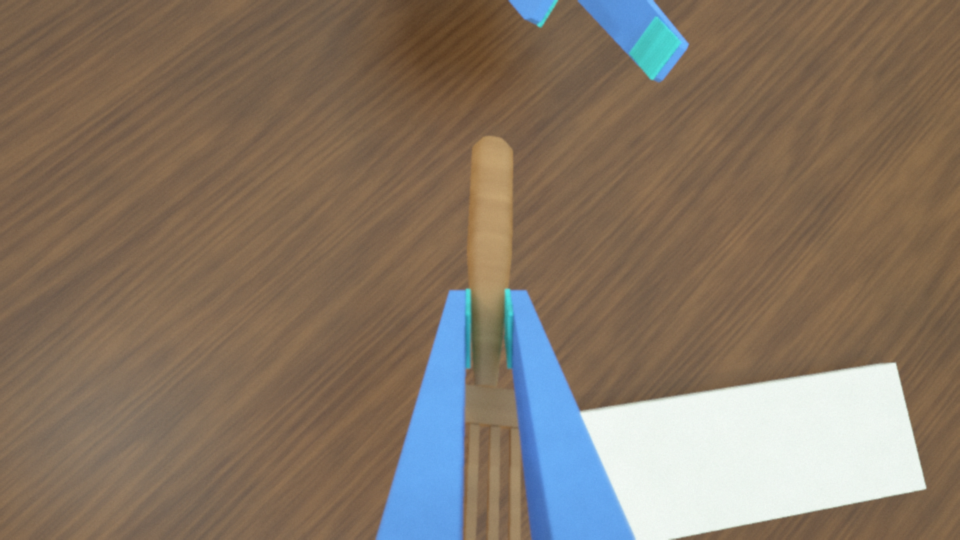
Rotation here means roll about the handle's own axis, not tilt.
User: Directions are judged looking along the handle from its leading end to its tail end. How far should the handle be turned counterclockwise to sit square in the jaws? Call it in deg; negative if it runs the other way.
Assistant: -11
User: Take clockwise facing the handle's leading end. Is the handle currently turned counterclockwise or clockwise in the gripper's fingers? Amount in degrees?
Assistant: Counterclockwise, 11°
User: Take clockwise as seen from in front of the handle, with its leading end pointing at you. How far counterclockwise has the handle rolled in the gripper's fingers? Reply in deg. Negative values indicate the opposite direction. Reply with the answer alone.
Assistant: 11
